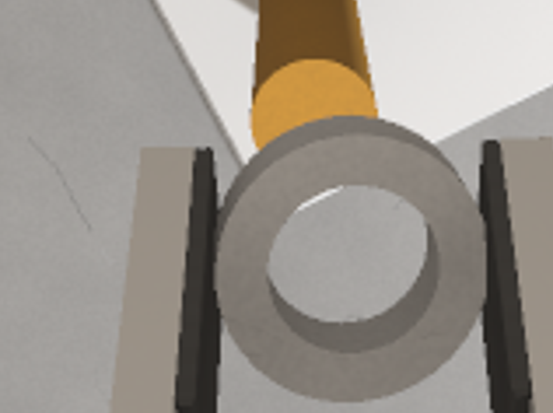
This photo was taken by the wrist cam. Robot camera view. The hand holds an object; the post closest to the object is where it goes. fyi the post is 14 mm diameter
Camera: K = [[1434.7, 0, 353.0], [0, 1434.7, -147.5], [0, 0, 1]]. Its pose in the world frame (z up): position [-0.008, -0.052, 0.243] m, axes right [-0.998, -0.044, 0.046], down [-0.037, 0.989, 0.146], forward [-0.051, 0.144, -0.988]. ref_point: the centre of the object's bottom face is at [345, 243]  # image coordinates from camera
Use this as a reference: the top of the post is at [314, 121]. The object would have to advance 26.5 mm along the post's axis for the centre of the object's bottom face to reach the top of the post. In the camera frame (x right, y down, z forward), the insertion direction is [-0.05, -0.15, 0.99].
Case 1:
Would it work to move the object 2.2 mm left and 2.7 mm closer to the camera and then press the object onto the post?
No. Swing the object's rear end 5 degrees left and 2 degrees farther from the camera, pivoting on its leading end. Then make that move, and push it straight on.
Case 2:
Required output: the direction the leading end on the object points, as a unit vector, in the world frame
[0.08, 0.05, -1.00]
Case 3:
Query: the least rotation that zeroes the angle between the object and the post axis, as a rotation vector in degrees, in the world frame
[-3, 4, 0]
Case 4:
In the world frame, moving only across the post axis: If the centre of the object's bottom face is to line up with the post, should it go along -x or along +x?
+x
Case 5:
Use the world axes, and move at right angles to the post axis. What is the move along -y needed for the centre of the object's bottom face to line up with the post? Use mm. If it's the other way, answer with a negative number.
2.4
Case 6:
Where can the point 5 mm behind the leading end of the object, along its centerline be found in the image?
[352, 264]
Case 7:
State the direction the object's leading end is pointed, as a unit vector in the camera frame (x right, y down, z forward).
[-0.12, -0.10, 0.99]
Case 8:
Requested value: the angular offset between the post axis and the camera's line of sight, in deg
19
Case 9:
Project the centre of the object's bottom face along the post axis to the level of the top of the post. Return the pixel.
[336, 142]
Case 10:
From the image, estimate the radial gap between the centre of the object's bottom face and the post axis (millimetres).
3.5
